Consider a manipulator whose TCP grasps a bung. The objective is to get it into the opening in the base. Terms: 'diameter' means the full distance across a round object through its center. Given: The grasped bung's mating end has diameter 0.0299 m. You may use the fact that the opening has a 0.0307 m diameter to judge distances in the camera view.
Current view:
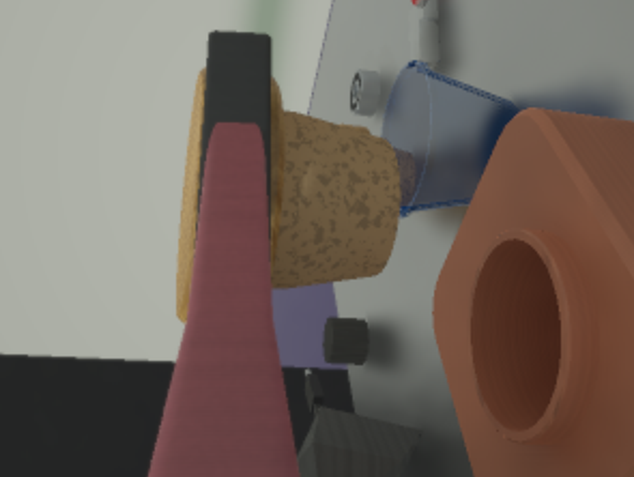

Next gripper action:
Tilt the bung's rear end 2 degrees away from the camera, pivoting on its leading end. Shift the bung 19 mm down in the image and 8 mm toward the camera. Then guide it straight in.
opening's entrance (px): (510, 331)
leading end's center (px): (375, 206)
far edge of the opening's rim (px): (470, 321)
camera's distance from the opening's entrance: 12.0 cm
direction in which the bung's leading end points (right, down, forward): [0.96, 0.09, 0.25]
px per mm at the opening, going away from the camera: 3.0
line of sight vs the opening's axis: 62 degrees
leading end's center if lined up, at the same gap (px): (382, 324)
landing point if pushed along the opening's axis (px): (491, 217)
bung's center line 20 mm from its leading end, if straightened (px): (262, 195)
